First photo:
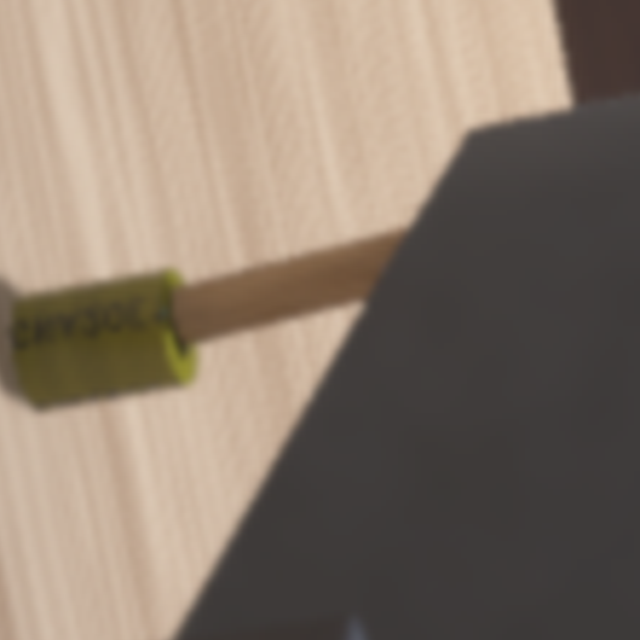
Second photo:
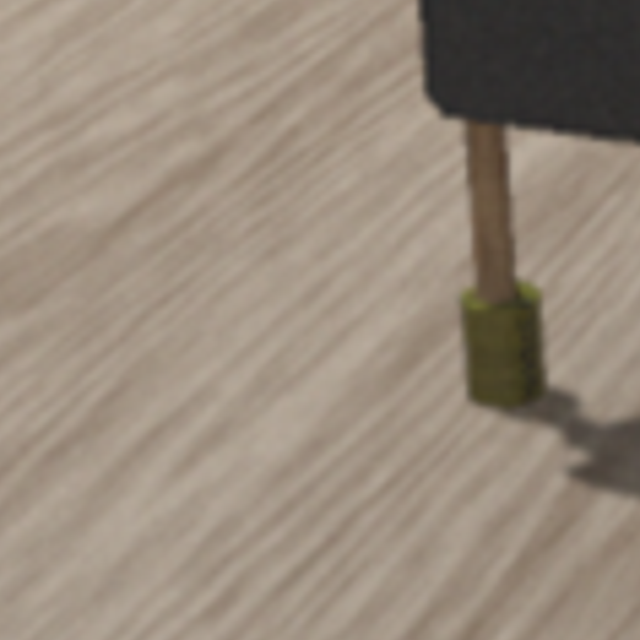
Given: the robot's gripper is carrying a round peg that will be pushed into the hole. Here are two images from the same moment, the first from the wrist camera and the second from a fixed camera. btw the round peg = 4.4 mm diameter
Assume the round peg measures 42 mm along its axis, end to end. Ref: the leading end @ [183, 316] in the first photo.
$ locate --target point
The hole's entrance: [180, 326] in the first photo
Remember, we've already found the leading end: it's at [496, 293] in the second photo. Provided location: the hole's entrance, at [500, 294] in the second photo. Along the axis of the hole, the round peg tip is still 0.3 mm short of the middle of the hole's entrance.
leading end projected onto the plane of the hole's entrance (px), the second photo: [496, 296]
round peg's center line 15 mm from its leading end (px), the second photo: [487, 164]
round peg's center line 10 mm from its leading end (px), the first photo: [314, 282]
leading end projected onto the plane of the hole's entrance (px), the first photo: [179, 317]
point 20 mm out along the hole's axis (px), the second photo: [488, 115]
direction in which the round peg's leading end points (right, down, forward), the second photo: [0.01, 0.92, 0.40]

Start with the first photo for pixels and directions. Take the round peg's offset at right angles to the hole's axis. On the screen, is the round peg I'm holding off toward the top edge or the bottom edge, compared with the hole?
top

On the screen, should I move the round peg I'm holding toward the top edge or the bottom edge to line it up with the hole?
bottom
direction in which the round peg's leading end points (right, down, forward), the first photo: [-0.96, 0.26, 0.14]

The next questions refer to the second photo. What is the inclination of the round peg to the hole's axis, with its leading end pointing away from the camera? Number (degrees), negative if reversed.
5

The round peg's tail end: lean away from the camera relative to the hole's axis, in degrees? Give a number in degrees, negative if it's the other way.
-5
